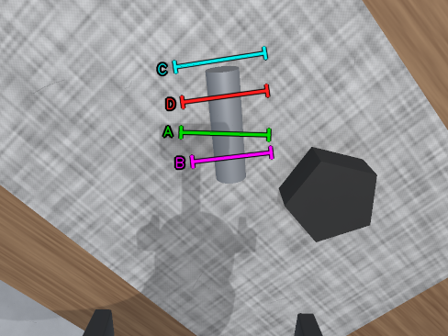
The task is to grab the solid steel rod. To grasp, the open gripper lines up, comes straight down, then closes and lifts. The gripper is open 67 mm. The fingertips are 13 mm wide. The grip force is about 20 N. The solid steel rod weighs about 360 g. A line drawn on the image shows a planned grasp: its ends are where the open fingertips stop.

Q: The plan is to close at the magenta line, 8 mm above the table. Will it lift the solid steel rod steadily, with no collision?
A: Yes
